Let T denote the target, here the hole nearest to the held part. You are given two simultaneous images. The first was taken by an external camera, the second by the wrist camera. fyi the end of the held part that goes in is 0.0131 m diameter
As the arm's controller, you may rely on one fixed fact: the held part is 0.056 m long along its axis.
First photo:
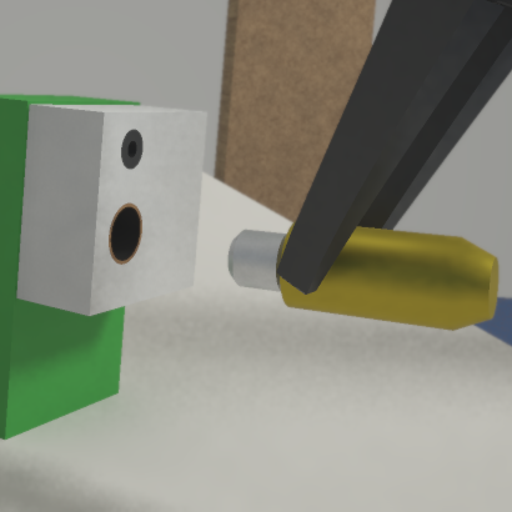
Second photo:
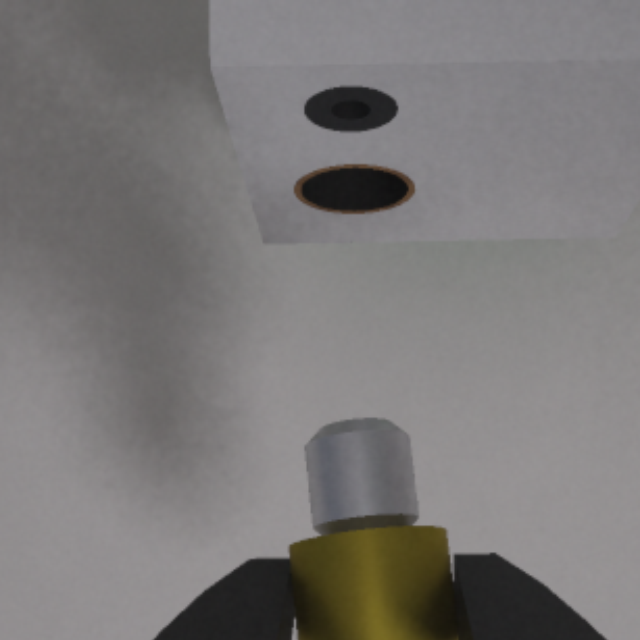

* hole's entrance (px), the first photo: [125, 233]
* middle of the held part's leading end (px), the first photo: [235, 256]
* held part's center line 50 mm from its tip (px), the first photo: [464, 284]
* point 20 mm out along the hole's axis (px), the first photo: [197, 246]
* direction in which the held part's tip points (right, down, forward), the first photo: [-0.86, -0.06, 0.50]
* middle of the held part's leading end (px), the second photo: [355, 427]
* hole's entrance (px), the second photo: [354, 190]
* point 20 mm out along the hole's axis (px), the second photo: [357, 344]
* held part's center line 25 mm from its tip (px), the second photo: [377, 629]
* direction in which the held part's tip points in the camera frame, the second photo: [-0.11, -0.98, 0.15]
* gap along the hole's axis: 30.3 mm
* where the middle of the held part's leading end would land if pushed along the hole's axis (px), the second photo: [350, 192]
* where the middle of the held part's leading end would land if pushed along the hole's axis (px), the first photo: [124, 236]
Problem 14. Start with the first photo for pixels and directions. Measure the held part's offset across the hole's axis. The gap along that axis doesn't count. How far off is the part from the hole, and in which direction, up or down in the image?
0.6 mm down
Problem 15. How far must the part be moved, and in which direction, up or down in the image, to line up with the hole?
0.6 mm up
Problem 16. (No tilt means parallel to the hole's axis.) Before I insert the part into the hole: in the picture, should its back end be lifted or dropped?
Dropped
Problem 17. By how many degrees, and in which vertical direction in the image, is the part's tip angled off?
4° down
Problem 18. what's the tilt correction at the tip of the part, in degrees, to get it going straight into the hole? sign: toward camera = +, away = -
-4°
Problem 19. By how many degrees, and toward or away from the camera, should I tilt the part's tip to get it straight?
4 degrees, away from the camera.
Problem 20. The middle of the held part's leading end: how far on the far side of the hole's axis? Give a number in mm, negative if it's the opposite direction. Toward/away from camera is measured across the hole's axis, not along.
-0.4
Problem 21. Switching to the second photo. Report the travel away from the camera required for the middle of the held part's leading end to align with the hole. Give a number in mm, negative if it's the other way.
-0.6
